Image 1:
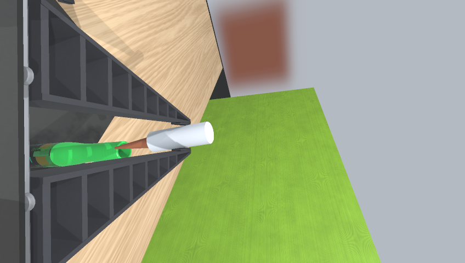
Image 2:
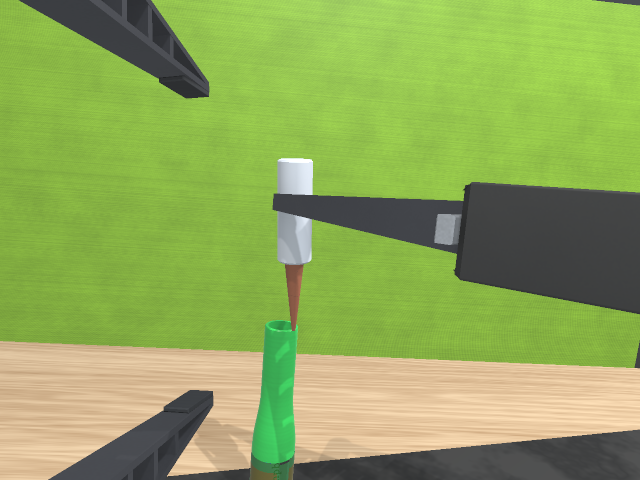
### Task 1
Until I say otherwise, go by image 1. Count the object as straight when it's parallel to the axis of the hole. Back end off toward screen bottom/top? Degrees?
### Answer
Toward screen top, 5°

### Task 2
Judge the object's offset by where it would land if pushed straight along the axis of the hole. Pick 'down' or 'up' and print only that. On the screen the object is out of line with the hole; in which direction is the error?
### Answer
up

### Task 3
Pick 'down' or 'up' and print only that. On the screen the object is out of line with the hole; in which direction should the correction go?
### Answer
down

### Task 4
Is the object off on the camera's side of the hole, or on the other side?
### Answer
the camera's side

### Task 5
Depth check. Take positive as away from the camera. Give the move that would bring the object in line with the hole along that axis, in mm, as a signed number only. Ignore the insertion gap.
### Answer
+13
